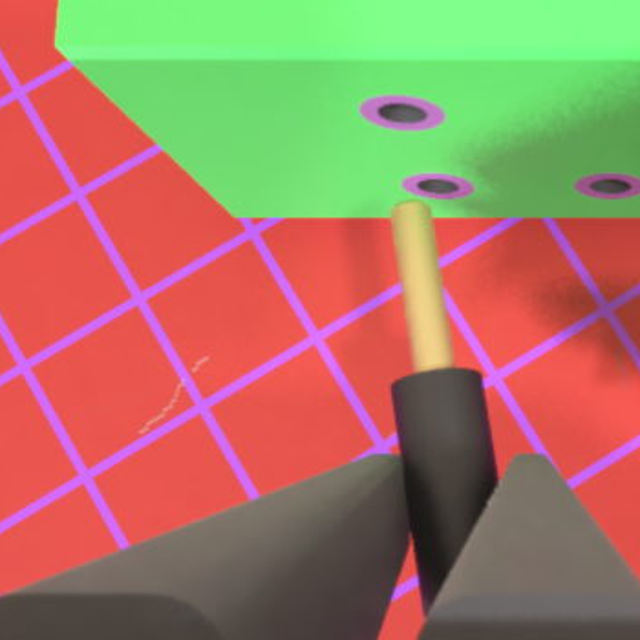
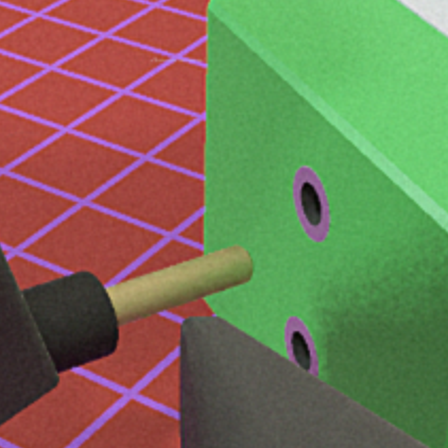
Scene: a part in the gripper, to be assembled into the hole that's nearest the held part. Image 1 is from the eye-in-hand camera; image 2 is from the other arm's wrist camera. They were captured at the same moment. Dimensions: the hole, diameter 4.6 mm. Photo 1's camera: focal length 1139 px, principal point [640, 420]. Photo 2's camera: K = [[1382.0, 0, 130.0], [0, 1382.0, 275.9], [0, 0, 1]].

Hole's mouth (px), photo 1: [402, 113]
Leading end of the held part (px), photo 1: [409, 205]
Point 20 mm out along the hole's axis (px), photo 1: [395, 320]
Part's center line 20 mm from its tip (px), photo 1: [439, 401]
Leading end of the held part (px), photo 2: [245, 262]
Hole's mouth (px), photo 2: [311, 204]
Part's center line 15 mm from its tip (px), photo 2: [121, 304]
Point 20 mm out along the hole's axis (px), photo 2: [128, 247]
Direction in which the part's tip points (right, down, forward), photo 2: [0.85, -0.28, 0.45]
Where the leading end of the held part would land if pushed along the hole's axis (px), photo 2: [307, 247]
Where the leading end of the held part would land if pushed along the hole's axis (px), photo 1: [411, 136]
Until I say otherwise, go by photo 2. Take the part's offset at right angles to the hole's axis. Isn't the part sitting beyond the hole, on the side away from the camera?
Yes
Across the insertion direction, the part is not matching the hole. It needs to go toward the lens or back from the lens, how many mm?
Toward the lens, 3.4 mm.
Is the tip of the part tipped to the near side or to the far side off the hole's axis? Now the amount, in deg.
10° to the far side
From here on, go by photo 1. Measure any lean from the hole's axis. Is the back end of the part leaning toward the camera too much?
Yes
